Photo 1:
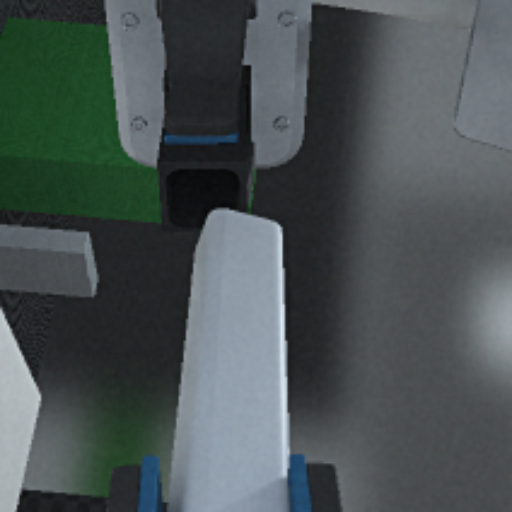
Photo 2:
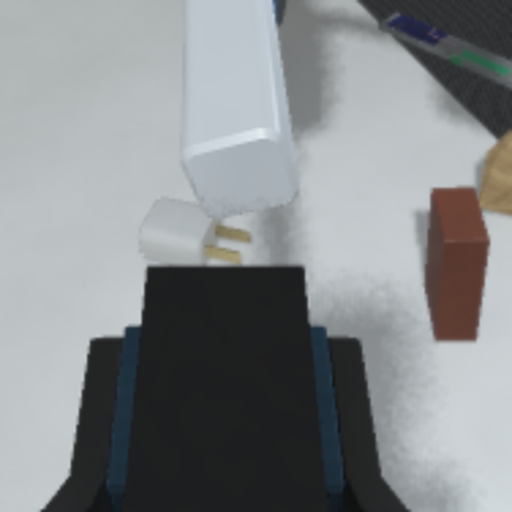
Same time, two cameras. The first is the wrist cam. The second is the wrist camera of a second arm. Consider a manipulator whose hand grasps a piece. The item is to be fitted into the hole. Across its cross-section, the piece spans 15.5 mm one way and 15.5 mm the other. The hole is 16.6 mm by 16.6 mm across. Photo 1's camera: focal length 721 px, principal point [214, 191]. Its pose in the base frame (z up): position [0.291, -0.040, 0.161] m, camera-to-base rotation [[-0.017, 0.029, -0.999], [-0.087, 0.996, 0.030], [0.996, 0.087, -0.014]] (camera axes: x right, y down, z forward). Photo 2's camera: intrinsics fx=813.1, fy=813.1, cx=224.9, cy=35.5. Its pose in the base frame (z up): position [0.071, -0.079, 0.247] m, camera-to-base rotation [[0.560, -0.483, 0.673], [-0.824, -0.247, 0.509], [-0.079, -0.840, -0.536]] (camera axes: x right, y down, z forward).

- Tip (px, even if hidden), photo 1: [237, 239]
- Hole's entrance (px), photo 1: [203, 199]
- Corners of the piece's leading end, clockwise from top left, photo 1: [215, 207], [279, 223], [258, 269], [198, 254]
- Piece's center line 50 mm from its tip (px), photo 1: [229, 456]
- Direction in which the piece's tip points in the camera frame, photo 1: [0.05, -0.61, 0.79]
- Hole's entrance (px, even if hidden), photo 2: [225, 312]
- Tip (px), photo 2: [241, 180]
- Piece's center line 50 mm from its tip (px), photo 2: [230, 4]
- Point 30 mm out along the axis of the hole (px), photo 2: [225, 157]
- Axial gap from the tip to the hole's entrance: 17 mm
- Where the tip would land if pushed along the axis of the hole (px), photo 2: [243, 274]
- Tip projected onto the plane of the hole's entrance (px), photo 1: [237, 191]
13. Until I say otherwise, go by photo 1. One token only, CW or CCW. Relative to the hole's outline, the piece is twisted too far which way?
CW
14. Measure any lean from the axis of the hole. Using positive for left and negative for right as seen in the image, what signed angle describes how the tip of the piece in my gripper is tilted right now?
-2°
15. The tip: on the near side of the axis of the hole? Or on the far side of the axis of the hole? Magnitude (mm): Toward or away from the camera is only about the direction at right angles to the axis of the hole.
Near side, 3 mm
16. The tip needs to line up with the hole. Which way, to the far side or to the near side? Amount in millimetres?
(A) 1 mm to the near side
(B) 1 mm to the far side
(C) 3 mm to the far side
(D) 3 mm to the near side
C
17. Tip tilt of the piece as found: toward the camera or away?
As found, the tip is tilted 2° toward the camera.
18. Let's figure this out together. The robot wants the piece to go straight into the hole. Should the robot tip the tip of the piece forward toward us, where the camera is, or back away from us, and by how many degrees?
Back away from us, 2 degrees.
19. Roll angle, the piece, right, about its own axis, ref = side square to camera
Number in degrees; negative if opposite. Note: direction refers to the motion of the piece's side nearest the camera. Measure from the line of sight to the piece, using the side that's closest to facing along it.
15
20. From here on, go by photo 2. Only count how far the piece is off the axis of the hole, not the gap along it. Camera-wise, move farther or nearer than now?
Farther
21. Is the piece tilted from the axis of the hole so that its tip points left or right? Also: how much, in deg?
Right, 2°
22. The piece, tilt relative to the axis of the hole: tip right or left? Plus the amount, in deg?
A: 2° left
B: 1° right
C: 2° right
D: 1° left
C
